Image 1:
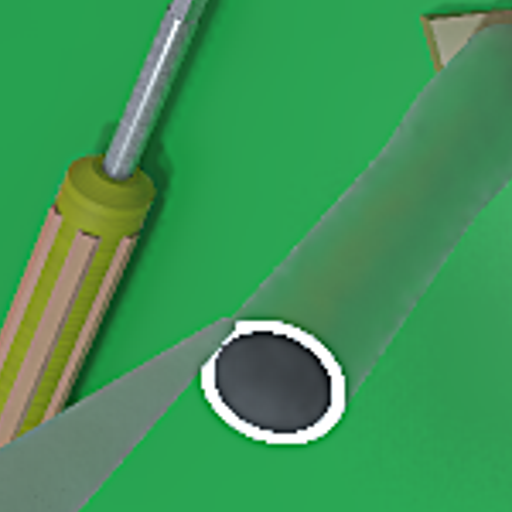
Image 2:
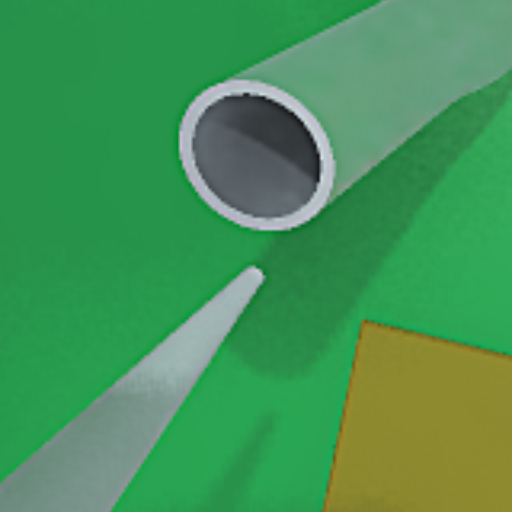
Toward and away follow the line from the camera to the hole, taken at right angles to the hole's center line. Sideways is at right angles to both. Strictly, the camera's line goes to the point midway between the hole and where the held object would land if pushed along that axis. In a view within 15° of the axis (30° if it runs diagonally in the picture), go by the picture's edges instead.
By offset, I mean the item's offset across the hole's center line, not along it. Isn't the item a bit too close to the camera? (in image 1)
Yes
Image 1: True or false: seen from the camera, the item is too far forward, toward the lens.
True
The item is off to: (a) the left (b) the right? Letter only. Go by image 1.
a
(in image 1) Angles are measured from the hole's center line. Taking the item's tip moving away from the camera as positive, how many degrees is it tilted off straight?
9°
